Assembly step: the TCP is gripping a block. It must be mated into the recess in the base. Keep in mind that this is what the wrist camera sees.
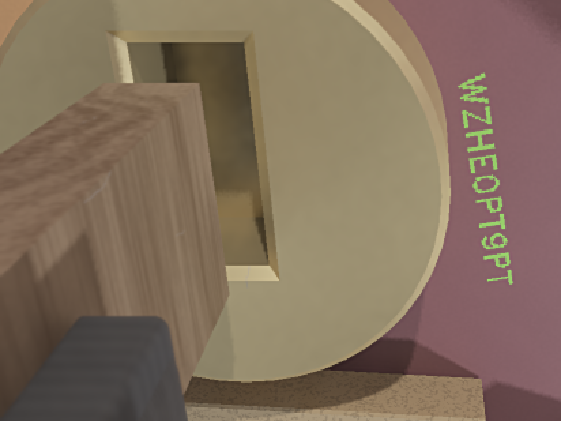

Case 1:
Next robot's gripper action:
It's lined up and straight, so guide it straight in.
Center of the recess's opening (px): [199, 166]
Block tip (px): [171, 195]
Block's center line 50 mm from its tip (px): [13, 400]
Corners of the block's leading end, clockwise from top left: [104, 82], [199, 82], [229, 293], [146, 293]
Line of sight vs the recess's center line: 25.2°
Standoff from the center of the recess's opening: 11.7 mm
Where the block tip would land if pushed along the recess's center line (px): [192, 168]
